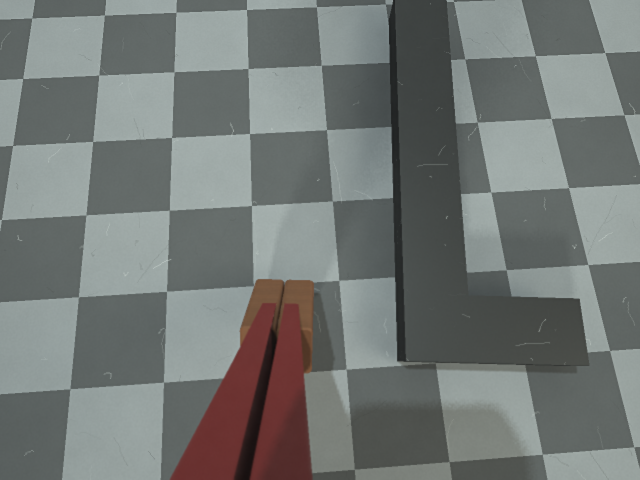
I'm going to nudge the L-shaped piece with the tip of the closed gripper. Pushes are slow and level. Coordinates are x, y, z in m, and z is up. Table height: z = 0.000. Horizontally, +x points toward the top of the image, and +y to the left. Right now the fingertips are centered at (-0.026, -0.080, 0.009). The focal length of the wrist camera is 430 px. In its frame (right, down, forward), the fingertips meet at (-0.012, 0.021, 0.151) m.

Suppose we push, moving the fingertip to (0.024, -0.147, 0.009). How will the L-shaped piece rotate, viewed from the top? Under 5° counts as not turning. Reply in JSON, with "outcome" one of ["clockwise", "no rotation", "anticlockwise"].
{"outcome": "no rotation"}

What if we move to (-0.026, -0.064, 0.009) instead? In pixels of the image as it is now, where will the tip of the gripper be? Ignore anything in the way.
(237, 298)
